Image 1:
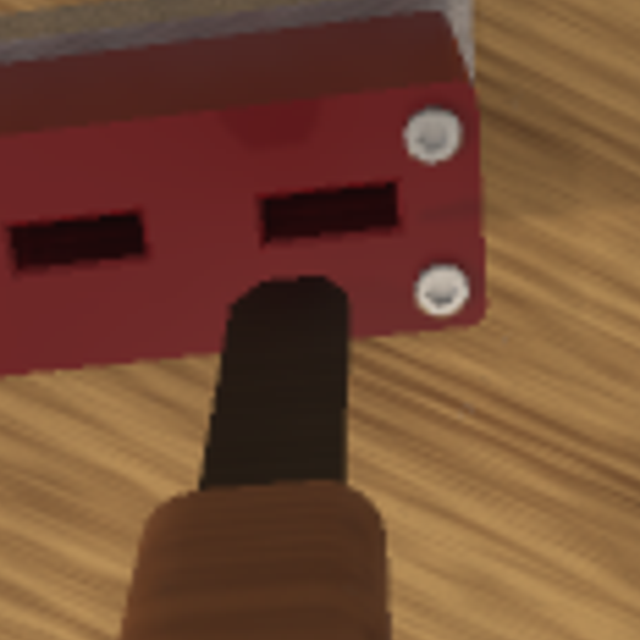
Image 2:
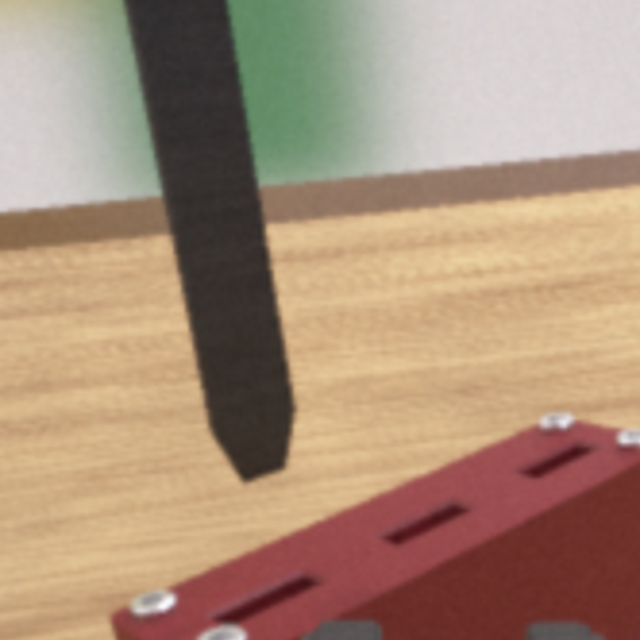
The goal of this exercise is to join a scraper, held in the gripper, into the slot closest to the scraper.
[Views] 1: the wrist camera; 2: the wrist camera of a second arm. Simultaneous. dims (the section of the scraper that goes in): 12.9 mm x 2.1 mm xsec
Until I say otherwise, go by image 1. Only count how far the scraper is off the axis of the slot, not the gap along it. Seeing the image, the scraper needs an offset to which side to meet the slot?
The right
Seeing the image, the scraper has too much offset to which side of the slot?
The left
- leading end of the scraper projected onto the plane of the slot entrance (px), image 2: x=286, y=580
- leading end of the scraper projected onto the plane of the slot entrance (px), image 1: x=292, y=235
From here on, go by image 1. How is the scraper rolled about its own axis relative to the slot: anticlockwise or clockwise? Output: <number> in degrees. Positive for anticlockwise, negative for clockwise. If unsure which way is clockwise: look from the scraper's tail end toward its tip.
0
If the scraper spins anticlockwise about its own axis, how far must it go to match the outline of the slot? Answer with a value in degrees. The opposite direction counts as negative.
0
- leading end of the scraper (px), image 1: x=292, y=282
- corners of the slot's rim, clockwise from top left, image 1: x=260, y=199, x=396, y=184, x=399, y=228, x=265, y=243
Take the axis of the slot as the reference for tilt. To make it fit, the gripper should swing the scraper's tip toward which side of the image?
Left
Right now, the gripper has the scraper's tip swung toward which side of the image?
Right
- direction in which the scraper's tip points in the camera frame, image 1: [0.07, -0.55, 0.83]
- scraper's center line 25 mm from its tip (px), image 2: x=231, y=297
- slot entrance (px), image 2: x=267, y=596
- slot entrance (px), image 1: x=330, y=214
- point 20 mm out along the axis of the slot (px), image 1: x=333, y=269
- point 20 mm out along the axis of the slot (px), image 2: x=238, y=467
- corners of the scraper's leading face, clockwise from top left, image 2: x=241, y=482, x=282, y=468, x=286, y=469, x=245, y=483
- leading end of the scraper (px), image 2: x=264, y=475
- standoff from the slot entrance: 16.6 mm
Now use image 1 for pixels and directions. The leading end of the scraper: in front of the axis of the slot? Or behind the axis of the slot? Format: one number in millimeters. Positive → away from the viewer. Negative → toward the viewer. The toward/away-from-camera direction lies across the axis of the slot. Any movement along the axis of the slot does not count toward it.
2.4
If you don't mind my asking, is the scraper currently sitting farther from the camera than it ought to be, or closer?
farther
